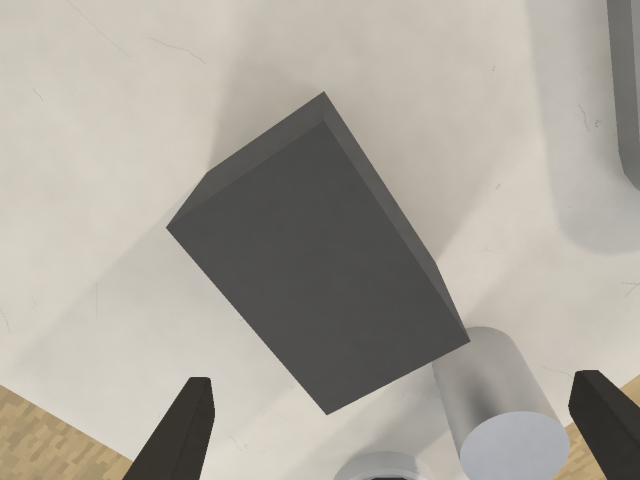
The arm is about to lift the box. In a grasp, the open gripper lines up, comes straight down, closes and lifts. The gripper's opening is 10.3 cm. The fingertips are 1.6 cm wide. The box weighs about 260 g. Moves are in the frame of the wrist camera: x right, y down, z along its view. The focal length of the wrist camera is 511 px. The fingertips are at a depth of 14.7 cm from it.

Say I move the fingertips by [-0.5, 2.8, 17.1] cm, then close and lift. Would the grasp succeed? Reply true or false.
false
